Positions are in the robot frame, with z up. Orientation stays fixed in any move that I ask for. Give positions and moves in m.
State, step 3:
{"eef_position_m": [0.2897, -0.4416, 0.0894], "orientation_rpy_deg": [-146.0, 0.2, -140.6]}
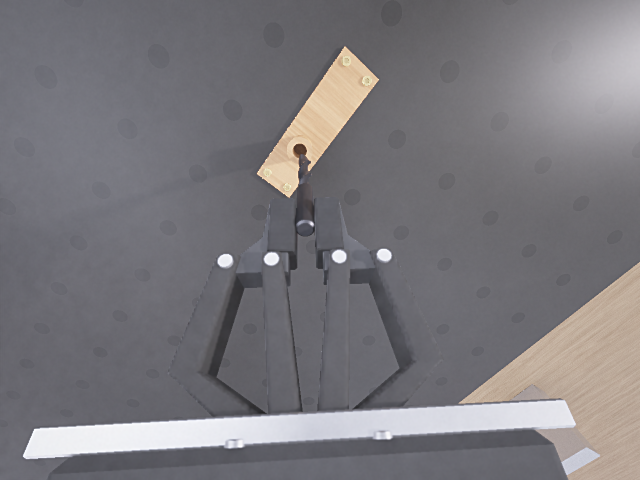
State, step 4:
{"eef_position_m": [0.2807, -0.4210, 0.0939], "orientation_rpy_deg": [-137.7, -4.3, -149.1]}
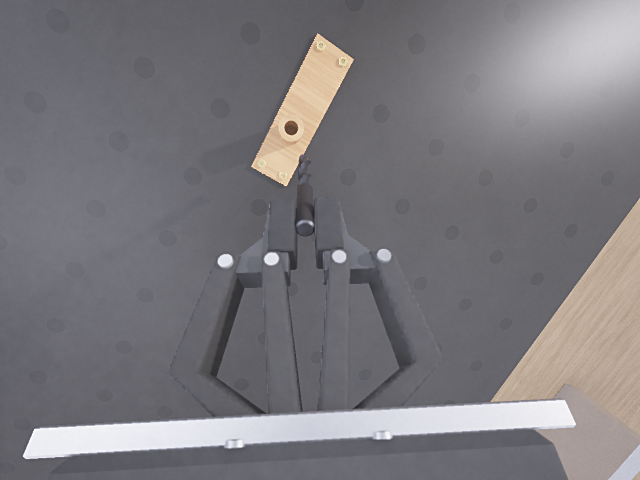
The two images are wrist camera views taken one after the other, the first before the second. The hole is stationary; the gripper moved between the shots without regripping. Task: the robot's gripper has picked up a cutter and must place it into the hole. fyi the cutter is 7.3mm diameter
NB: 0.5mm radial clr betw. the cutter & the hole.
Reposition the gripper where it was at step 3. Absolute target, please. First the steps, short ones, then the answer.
Now at [0.2807, -0.4210, 0.0939]
Move by [0.0090, -0.0206, -0.0045]
x: 0.2807 + 0.0090 = 0.2897
y: -0.4210 - 0.0206 = -0.4416
z: 0.0939 - 0.0045 = 0.0894
So: [0.2897, -0.4416, 0.0894]
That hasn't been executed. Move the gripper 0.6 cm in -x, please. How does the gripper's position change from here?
[-0.0060, 0.0000, 0.0000]
